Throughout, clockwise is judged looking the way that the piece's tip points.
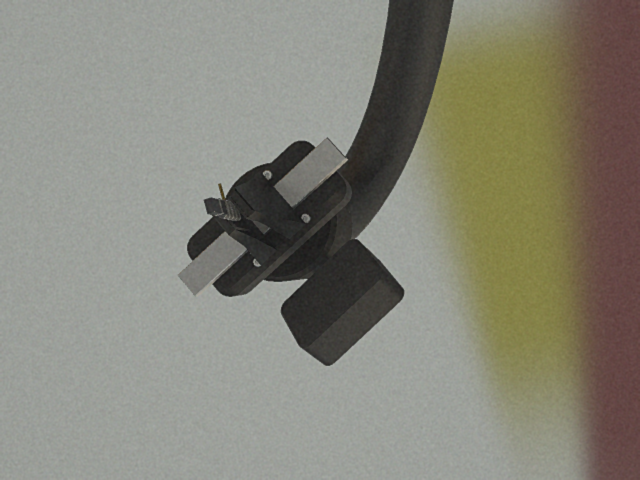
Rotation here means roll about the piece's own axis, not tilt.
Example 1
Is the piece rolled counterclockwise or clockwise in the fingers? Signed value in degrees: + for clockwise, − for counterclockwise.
-25.7

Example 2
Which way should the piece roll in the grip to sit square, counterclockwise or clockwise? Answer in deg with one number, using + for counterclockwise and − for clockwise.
-25.7
